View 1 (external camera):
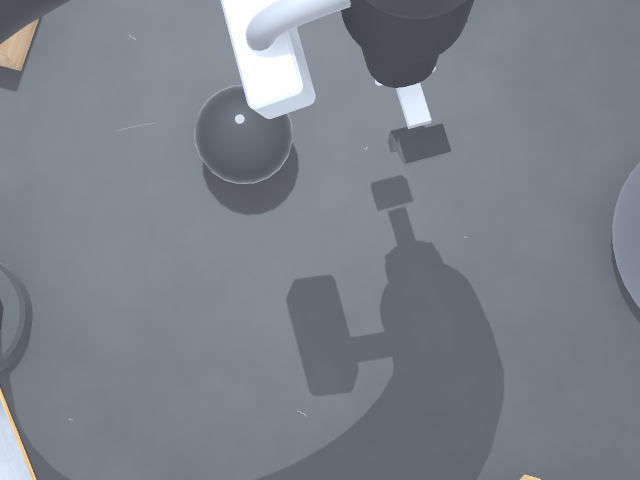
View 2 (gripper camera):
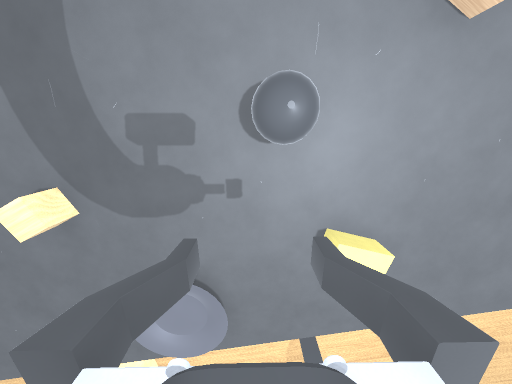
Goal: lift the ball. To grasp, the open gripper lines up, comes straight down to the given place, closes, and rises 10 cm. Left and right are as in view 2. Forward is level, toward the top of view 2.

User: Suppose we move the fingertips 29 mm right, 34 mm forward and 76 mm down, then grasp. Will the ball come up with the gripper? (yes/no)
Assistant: no
